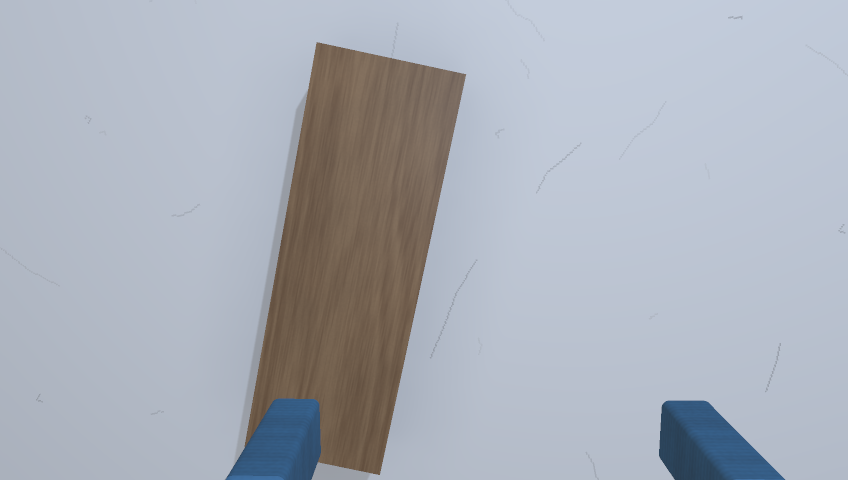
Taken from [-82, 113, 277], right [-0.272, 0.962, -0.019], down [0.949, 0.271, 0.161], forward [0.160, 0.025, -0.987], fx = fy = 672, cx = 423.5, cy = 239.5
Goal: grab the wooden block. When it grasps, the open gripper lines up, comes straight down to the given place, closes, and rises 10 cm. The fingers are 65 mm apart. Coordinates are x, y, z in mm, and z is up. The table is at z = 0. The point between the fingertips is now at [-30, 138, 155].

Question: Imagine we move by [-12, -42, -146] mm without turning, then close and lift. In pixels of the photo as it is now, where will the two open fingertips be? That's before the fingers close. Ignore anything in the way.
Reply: [289, 214] and [451, 214]

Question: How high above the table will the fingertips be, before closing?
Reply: 9 mm

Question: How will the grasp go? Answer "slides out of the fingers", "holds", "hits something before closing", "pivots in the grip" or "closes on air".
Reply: holds
